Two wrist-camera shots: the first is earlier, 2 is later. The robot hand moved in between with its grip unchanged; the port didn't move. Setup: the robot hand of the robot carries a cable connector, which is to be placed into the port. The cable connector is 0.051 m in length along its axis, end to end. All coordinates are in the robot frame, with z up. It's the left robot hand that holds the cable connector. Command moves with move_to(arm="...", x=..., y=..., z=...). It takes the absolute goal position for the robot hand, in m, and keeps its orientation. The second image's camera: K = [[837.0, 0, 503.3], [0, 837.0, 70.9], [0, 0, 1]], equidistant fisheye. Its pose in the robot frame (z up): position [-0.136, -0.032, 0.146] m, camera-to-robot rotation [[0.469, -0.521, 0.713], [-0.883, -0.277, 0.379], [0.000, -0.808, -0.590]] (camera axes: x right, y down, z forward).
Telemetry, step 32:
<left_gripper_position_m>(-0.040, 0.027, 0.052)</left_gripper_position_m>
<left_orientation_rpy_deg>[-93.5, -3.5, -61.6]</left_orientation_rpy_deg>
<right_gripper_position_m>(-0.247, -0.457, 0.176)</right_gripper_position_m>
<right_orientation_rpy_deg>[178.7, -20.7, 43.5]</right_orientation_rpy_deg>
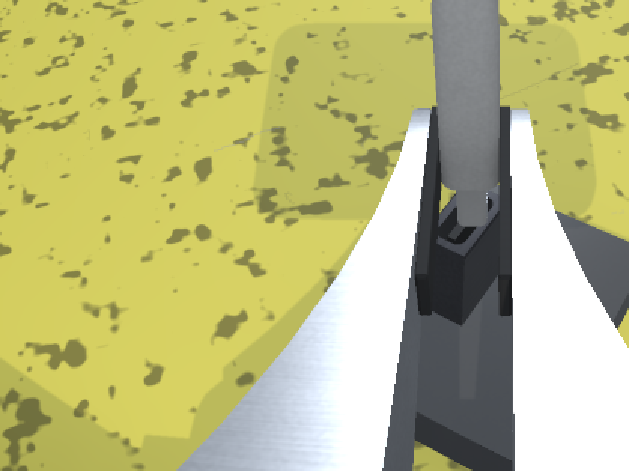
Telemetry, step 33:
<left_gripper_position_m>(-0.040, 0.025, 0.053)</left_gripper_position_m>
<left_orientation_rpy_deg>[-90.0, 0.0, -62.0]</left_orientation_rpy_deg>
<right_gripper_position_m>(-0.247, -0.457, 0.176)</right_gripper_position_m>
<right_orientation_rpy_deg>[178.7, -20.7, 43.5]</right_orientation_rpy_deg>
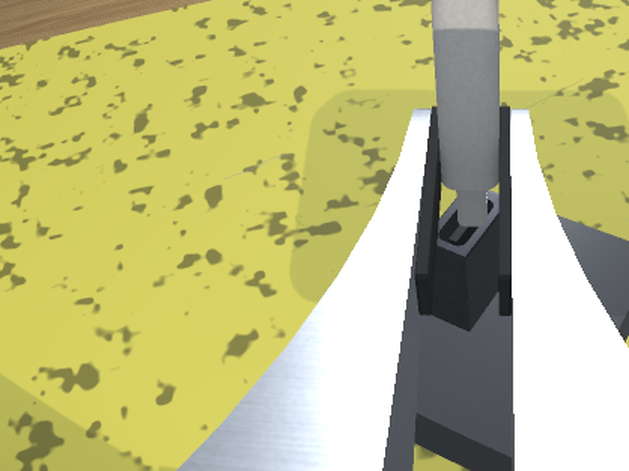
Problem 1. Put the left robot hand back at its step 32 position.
move_to(arm="left", x=-0.040, y=0.027, z=0.052)

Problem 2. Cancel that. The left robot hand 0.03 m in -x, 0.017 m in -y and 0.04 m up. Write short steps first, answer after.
Now at (-0.040, 0.025, 0.053)
Move by (-0.030, -0.017, 0.040)
x: -0.040 - 0.030 = -0.070
y: 0.025 - 0.017 = 0.008
z: 0.053 + 0.040 = 0.093
Answer: move_to(arm="left", x=-0.070, y=0.008, z=0.093)

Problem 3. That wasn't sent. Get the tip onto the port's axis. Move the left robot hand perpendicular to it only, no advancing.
move_to(arm="left", x=-0.042, y=0.025, z=0.053)
